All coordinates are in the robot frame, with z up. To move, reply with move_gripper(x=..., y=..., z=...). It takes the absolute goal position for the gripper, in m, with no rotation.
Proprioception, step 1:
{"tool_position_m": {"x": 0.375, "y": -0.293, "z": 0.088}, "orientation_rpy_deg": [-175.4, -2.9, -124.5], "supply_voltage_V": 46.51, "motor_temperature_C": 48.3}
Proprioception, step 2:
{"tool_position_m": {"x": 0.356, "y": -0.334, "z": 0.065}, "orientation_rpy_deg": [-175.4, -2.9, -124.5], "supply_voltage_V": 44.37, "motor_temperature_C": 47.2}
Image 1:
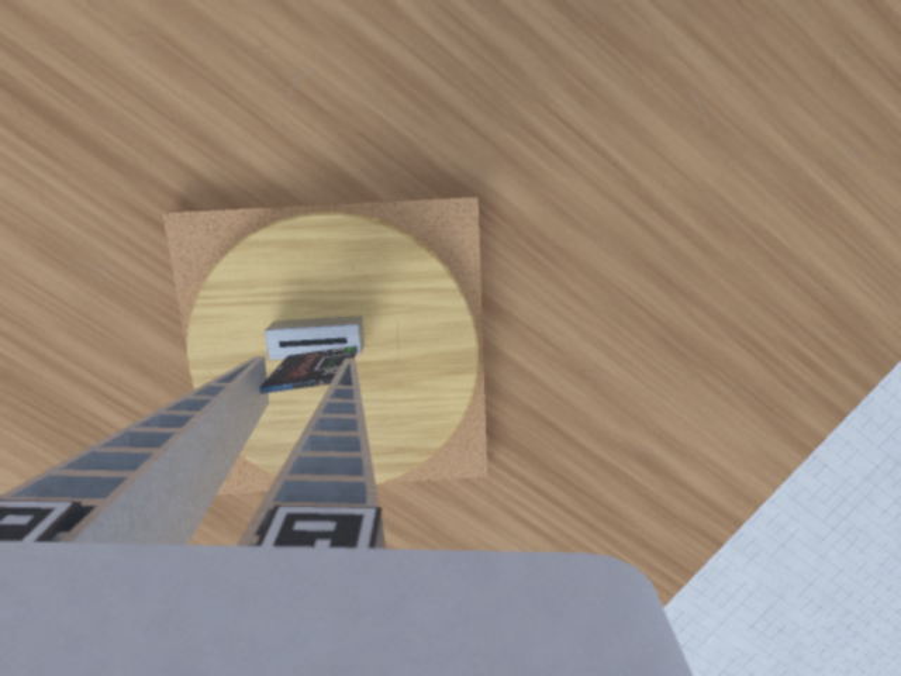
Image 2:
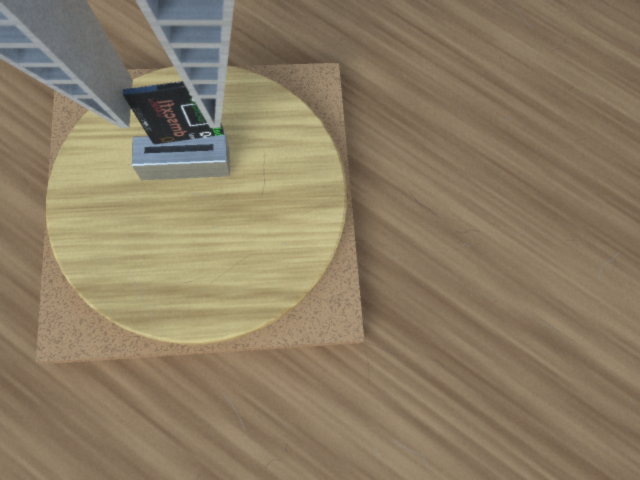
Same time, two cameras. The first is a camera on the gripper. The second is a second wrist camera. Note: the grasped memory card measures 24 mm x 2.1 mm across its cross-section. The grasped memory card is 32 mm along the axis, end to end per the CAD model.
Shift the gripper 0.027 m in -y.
move_gripper(x=0.356, y=-0.361, z=0.065)

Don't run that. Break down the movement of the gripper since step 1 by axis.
{"x": -0.019, "y": -0.041, "z": -0.023}

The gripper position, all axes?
{"x": 0.356, "y": -0.334, "z": 0.065}
